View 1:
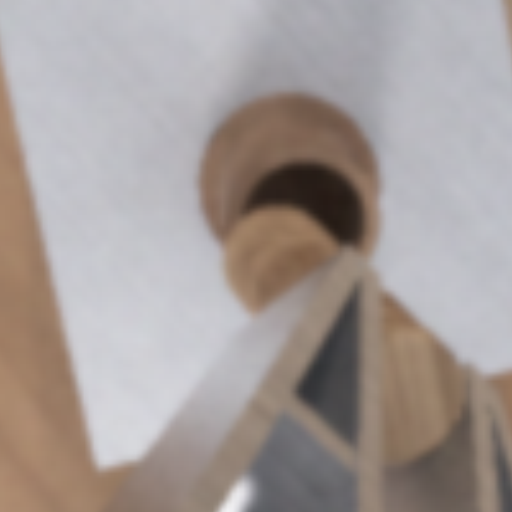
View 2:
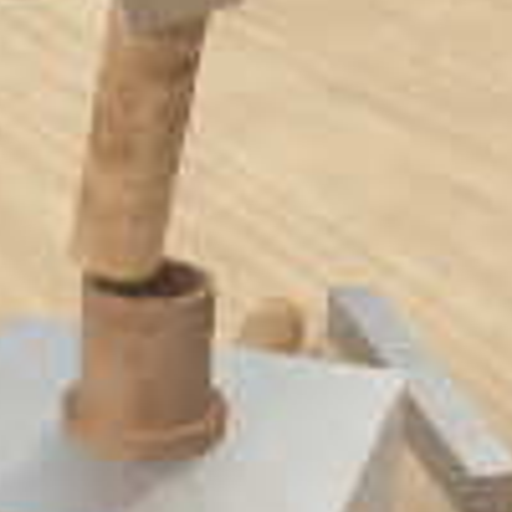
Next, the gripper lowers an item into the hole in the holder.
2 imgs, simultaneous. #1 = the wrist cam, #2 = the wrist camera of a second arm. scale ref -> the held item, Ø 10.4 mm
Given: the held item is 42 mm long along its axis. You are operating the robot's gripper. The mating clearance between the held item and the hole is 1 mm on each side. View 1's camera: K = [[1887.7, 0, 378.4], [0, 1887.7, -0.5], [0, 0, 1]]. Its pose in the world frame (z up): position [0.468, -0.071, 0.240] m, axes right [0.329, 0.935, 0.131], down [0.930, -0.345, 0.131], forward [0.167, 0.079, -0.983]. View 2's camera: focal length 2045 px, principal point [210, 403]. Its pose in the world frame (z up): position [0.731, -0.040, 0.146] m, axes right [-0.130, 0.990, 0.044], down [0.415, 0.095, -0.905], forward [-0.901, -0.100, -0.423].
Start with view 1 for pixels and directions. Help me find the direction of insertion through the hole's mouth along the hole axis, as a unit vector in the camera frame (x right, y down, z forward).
[-0.13, -0.13, 0.98]
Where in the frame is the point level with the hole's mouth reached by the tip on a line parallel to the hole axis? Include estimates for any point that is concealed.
[271, 251]
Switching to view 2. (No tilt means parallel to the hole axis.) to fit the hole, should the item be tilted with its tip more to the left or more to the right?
right
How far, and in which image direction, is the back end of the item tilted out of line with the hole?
8° to the right
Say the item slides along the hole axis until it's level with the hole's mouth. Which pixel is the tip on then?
[112, 281]
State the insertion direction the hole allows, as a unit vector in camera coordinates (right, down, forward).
[-0.04, 0.90, 0.42]
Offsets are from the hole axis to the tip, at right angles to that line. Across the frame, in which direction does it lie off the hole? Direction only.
left
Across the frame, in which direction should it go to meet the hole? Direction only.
right
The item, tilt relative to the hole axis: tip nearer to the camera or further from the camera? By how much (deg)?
Further, 4 degrees
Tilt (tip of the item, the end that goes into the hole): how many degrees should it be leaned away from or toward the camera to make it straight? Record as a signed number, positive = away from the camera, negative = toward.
-4°
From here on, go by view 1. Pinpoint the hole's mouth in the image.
[303, 223]
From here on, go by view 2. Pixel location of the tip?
[113, 262]
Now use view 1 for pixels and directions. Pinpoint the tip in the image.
[273, 258]
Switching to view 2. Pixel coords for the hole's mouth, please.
[148, 279]
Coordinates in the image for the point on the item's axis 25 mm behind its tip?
[151, 54]
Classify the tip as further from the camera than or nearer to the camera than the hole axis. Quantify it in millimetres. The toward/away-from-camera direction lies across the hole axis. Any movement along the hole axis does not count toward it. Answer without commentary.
Nearer, 1.0 mm
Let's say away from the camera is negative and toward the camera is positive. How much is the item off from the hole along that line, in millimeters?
+1.0 mm
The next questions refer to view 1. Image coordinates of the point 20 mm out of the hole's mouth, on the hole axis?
[324, 279]
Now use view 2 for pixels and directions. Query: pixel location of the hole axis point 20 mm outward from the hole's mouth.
[154, 110]
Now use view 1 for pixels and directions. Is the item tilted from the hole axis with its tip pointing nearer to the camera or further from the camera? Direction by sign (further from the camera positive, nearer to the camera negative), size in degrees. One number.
-3
